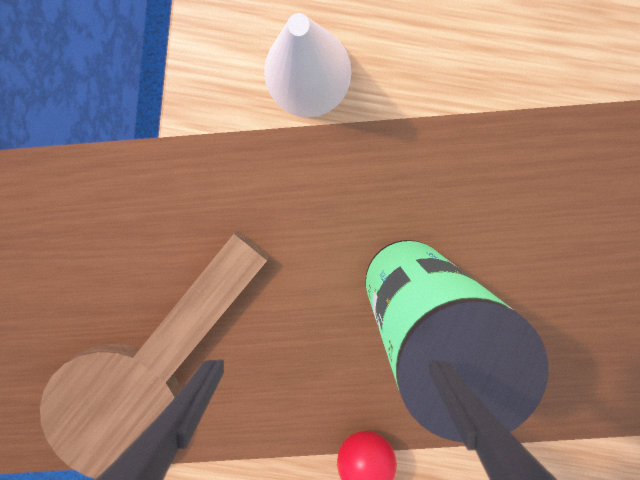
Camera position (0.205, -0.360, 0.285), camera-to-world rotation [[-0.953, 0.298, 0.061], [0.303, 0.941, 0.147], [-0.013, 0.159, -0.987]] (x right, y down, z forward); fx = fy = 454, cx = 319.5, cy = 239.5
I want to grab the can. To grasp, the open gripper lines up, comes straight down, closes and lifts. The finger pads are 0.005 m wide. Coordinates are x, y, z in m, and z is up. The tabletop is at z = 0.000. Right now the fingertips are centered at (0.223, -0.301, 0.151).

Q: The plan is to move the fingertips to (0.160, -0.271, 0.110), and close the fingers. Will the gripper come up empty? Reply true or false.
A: true

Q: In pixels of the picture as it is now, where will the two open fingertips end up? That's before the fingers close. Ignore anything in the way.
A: (419, 343) and (578, 344)

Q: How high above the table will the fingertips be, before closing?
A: 0.110 m
